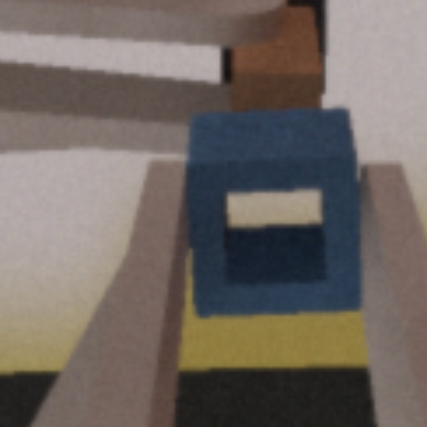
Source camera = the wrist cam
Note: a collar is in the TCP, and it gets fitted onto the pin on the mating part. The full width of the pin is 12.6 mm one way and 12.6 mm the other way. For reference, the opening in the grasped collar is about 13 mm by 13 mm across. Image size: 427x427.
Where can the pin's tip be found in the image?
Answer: (276, 115)
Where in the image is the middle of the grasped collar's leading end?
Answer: (273, 182)
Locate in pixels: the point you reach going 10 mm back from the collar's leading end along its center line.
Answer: (274, 216)
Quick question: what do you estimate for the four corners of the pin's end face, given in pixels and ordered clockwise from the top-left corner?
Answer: (232, 72), (322, 73), (320, 158), (230, 157)
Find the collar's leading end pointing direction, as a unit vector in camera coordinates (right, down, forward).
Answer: [0.00, -0.25, 0.97]
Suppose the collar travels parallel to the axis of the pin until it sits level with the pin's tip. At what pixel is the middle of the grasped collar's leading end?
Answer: (273, 176)
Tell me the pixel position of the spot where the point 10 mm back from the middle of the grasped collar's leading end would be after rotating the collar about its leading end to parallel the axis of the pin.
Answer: (274, 213)
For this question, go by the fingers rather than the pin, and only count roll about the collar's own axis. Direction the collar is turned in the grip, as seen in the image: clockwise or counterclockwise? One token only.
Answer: counterclockwise
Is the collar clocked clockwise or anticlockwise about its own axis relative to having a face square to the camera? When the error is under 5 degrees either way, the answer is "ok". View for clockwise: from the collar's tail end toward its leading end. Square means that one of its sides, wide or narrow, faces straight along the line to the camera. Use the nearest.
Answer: ok
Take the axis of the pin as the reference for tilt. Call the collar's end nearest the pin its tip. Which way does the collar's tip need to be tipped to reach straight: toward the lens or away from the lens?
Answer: Away from the lens, by 3°.
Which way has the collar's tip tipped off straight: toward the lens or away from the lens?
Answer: Toward the lens, by 3°.
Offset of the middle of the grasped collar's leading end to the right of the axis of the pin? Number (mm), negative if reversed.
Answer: -1
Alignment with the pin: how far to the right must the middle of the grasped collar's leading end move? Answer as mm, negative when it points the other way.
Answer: 1
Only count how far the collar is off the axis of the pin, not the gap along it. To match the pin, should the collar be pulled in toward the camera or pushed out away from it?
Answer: Pulled in
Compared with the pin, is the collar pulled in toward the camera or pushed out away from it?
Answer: Pushed out
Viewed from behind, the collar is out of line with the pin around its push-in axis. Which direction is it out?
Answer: Counterclockwise
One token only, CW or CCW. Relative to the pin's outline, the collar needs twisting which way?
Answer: CW
